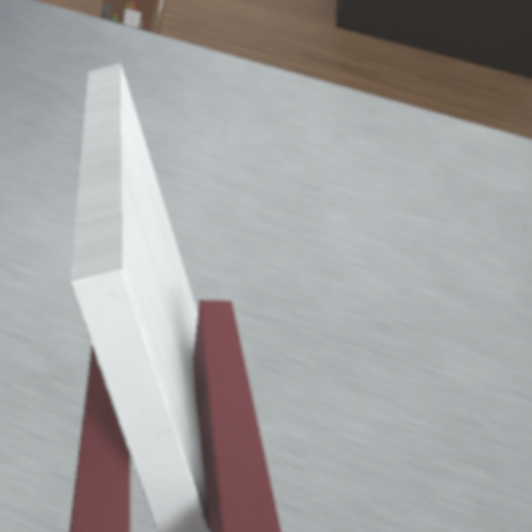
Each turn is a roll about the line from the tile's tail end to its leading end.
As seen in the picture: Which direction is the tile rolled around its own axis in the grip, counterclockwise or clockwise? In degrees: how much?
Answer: 19° counterclockwise
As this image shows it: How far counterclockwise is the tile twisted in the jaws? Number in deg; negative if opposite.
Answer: 19
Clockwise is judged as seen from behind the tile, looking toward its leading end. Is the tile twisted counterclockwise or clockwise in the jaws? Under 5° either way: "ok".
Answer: counterclockwise
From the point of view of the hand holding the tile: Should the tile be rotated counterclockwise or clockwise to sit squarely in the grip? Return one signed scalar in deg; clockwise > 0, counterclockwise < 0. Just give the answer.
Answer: 19
